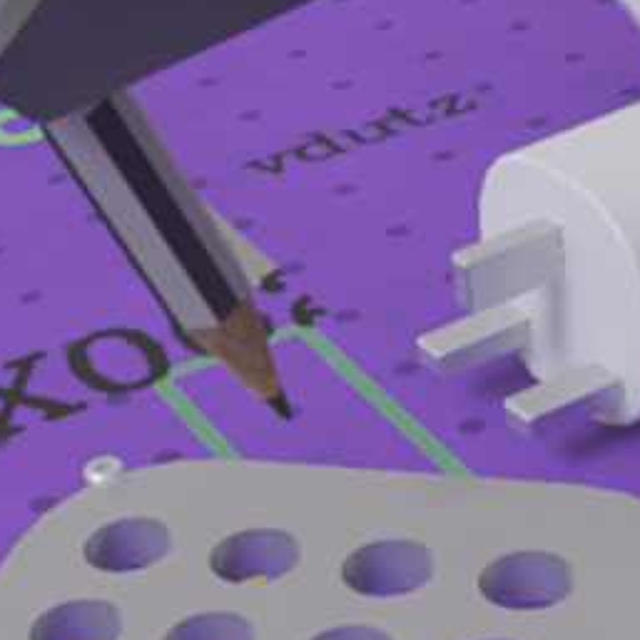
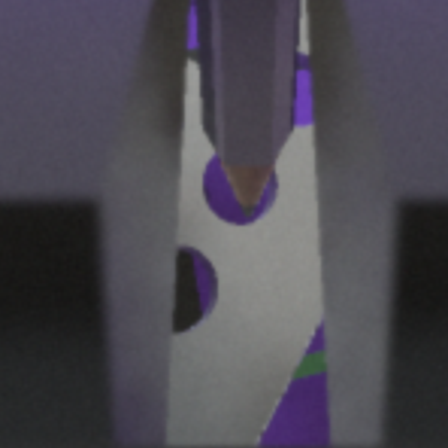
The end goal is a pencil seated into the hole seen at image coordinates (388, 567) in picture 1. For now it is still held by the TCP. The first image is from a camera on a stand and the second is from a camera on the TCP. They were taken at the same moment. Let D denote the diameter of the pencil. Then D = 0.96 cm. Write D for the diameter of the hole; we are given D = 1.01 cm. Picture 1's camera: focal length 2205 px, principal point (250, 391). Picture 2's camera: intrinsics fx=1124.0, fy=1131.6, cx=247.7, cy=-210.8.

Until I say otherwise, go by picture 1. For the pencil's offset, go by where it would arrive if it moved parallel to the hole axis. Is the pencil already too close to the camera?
No
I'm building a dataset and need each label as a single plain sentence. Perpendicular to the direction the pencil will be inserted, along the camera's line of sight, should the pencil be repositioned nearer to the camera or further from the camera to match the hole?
It should be repositioned nearer to the camera.
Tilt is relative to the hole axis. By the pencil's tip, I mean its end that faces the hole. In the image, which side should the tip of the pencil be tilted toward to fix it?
Left
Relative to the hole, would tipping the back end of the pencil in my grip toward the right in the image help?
Yes
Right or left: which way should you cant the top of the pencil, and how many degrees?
Right, 17.3 degrees
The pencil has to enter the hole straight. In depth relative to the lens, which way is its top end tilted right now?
Toward the lens
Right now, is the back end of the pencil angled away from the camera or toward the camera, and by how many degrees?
Toward the camera, 13.6 degrees
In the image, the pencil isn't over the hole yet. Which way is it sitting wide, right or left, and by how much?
Left, 8.0 mm
